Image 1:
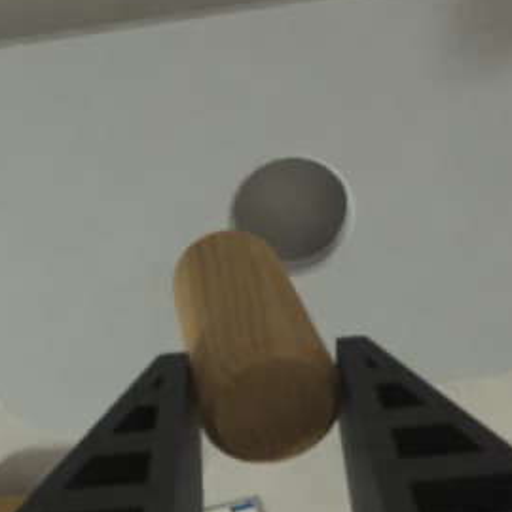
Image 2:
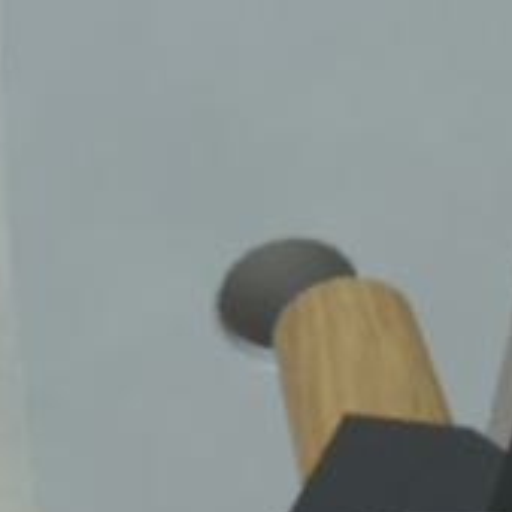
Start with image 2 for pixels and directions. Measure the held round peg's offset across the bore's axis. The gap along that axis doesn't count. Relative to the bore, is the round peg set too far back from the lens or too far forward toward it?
Too far forward toward the lens, 13 mm.
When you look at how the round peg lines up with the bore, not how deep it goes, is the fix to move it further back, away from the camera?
Yes
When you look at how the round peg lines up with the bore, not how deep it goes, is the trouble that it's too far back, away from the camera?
No
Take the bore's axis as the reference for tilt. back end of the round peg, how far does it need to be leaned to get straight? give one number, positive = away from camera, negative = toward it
-8°
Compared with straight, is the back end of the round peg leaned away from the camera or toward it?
Away from the camera
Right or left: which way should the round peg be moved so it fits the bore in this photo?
left
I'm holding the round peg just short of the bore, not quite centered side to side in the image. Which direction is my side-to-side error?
Rightward.
